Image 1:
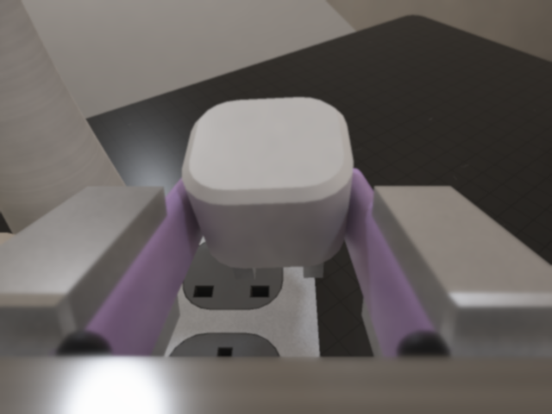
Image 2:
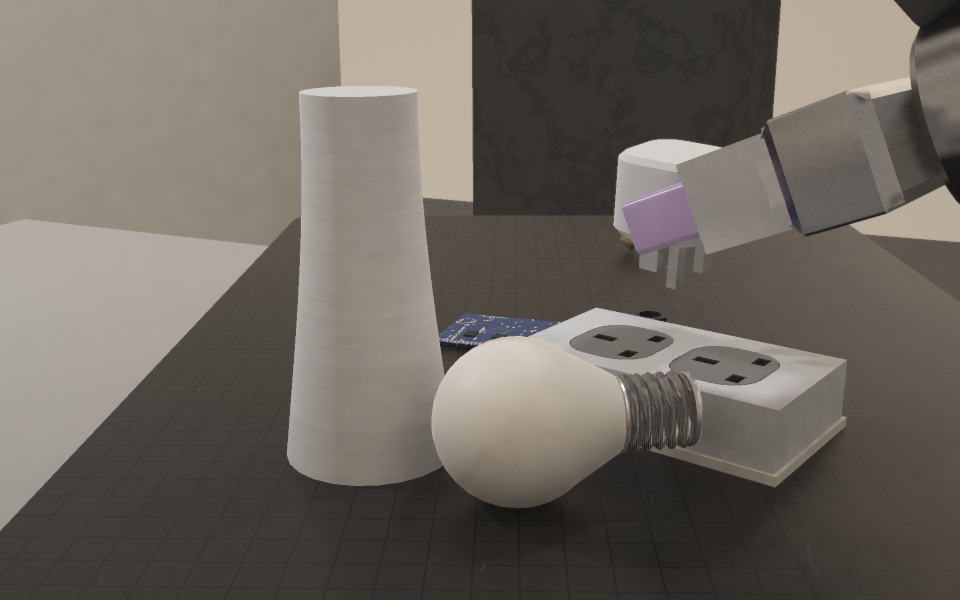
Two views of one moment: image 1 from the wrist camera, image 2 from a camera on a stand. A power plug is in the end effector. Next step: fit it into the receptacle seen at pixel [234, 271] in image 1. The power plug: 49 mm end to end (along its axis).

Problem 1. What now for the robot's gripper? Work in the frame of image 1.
Tilt the power plug's rear end 4° right and 4° farther from the camera, pivoting on its tip. Move the power plug 18 mm left and 11 mm farther from the camera. Then slide it straight in.
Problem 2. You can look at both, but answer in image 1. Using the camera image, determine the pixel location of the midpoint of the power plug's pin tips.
(279, 249)
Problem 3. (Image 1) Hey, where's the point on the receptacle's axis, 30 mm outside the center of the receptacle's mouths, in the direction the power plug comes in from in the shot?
(225, 222)
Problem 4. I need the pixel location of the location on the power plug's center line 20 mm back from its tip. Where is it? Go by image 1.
(275, 213)
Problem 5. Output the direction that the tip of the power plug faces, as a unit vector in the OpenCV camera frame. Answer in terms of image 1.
[0.05, 0.64, 0.77]
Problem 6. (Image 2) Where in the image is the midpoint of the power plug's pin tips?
(666, 273)
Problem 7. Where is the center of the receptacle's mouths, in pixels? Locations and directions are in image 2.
(621, 341)
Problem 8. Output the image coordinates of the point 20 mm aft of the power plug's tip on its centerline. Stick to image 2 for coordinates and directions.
(670, 225)
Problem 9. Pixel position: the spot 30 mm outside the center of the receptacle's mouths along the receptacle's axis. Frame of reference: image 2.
(624, 267)
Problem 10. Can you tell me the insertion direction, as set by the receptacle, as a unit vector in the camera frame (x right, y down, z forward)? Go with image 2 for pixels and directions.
[0.01, 0.96, 0.28]
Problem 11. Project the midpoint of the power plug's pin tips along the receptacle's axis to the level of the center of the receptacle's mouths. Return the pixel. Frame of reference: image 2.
(663, 333)
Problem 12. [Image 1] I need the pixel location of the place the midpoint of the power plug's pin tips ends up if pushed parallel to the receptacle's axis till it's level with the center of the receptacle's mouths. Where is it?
(279, 288)
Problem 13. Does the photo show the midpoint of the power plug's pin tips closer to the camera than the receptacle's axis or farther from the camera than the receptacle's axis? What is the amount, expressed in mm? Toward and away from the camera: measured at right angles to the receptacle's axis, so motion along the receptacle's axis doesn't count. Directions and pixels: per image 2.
12 mm farther
